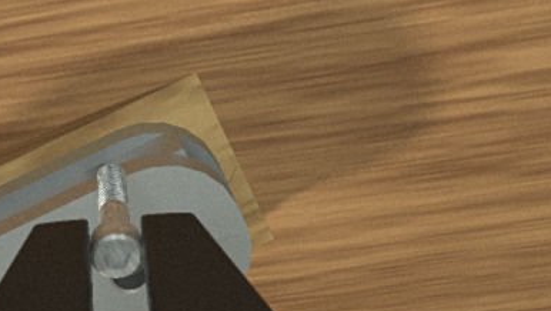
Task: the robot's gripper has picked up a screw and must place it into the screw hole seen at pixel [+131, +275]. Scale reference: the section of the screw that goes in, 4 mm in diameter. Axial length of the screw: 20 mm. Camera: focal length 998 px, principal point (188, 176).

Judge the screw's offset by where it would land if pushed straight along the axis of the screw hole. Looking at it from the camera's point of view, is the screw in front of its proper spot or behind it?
front
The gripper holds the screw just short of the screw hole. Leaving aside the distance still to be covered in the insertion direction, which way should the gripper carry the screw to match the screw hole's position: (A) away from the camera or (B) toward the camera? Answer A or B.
A
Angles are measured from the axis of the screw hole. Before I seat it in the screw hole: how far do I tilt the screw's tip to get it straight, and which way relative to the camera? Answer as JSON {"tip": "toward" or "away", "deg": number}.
{"tip": "away", "deg": 2}
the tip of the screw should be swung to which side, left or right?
left
